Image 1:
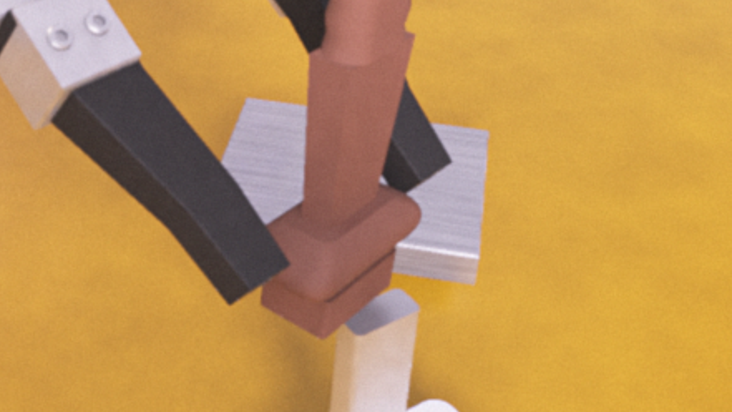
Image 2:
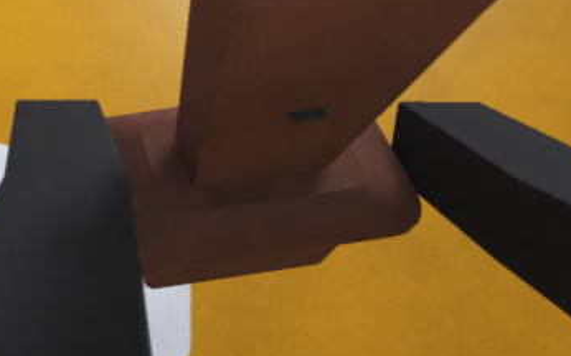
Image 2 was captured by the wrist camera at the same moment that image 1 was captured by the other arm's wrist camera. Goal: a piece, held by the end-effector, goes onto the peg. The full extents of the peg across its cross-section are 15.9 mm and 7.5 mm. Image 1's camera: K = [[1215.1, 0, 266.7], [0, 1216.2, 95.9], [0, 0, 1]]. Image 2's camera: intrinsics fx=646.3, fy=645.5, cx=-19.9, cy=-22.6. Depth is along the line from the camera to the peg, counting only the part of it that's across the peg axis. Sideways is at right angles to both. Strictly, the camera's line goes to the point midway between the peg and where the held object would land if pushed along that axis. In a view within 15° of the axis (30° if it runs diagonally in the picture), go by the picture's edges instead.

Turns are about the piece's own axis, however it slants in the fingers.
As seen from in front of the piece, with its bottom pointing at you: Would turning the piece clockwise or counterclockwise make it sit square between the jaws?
Counterclockwise
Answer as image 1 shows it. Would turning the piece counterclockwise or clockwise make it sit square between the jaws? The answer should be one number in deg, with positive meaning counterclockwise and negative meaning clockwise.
-7
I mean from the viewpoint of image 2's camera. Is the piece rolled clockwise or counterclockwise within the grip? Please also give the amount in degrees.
Counterclockwise, 7 deg
